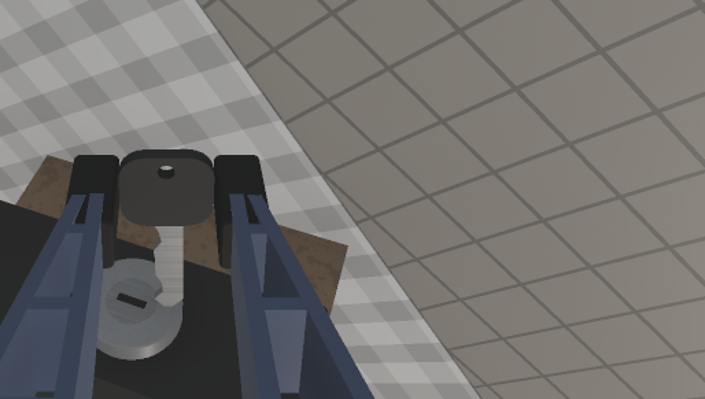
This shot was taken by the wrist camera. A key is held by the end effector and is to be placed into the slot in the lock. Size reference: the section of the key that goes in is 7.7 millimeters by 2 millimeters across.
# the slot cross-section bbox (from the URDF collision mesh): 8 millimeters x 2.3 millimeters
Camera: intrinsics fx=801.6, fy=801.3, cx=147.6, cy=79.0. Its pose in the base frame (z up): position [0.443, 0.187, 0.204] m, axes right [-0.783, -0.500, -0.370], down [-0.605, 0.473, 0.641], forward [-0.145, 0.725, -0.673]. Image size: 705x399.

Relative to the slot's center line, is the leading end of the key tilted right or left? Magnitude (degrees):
0°
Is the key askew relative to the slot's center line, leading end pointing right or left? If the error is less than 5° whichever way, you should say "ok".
ok
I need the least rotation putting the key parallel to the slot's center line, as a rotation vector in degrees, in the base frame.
[-5, -3, -3]
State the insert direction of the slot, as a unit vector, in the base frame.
[-0.55, 0.83, 0.00]
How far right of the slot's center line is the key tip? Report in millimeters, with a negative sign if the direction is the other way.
9.6
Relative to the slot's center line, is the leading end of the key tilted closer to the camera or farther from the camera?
closer
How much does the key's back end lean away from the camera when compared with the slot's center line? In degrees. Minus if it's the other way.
6
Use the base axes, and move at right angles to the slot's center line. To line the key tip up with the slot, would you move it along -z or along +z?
+z
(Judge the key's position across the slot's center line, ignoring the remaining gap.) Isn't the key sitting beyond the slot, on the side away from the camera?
No
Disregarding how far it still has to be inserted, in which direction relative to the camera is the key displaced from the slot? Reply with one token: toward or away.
toward
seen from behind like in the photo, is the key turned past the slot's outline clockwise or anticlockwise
anticlockwise
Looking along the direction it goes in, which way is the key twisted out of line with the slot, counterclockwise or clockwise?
It's twisted 21° counterclockwise out of line.
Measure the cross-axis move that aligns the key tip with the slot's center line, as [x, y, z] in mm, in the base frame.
[7.7, 5.1, 2.7]
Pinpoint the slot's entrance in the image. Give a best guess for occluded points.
(131, 300)
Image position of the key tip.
(168, 303)
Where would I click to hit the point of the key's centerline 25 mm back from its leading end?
(167, 237)
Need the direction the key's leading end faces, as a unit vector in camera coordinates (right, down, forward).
[0.03, 0.80, 0.60]
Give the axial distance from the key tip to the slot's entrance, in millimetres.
0.3
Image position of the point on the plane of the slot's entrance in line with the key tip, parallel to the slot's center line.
(168, 303)
